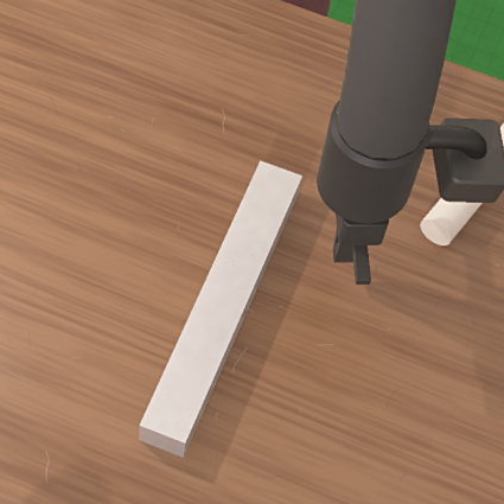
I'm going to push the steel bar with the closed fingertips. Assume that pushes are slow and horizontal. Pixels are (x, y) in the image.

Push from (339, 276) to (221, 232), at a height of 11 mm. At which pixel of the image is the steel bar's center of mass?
(223, 303)

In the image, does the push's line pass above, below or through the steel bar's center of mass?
Above it

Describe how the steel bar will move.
It slides, and turns counterclockwise by about 20° (seen from above).
